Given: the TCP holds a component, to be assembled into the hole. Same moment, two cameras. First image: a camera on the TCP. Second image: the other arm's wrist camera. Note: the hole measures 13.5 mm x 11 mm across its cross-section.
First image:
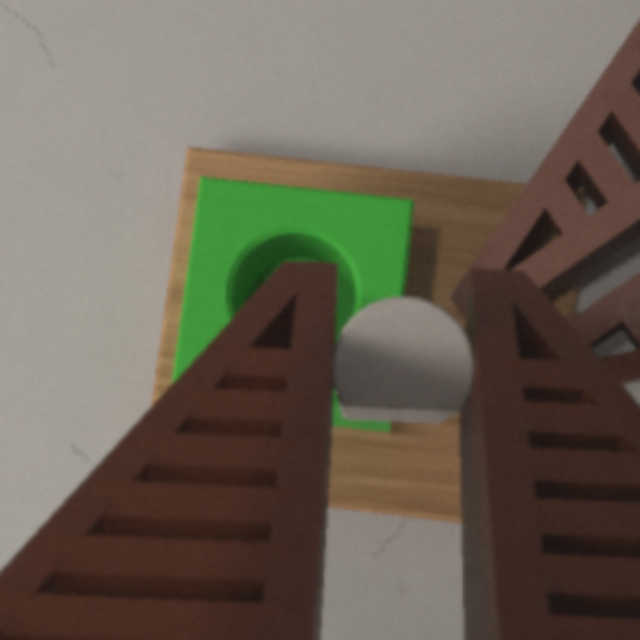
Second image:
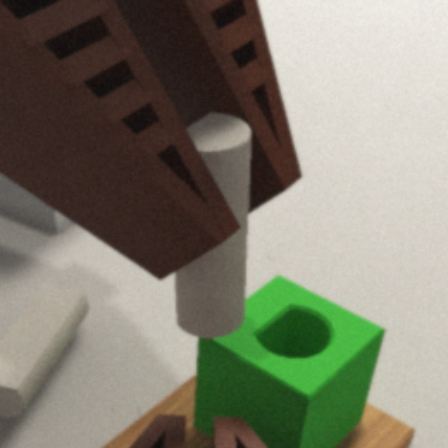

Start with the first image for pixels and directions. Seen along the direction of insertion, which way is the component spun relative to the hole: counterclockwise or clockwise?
It's spun counterclockwise.

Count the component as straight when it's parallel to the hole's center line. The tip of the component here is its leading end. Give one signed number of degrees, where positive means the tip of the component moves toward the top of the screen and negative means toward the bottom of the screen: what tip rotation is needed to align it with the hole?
-3

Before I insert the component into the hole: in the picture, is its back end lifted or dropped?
Dropped

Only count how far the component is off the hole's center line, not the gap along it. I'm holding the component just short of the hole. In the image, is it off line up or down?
down

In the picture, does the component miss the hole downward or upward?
It misses downward in the picture.

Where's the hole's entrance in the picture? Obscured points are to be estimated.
(293, 293)

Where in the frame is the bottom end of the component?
(393, 388)

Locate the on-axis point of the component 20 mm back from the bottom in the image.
(399, 377)

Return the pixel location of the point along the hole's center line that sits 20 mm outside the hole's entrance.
(281, 259)

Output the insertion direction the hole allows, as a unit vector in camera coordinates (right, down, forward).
[0.02, 0.18, 0.98]

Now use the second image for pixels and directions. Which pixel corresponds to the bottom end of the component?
(209, 316)

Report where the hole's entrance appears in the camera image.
(292, 330)

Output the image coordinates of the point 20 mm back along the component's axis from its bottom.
(209, 213)

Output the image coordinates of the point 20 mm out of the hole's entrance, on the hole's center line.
(308, 234)

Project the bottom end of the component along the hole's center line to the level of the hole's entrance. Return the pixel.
(208, 339)

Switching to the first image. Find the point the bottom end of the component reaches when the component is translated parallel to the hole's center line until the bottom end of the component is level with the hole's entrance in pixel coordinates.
(393, 393)
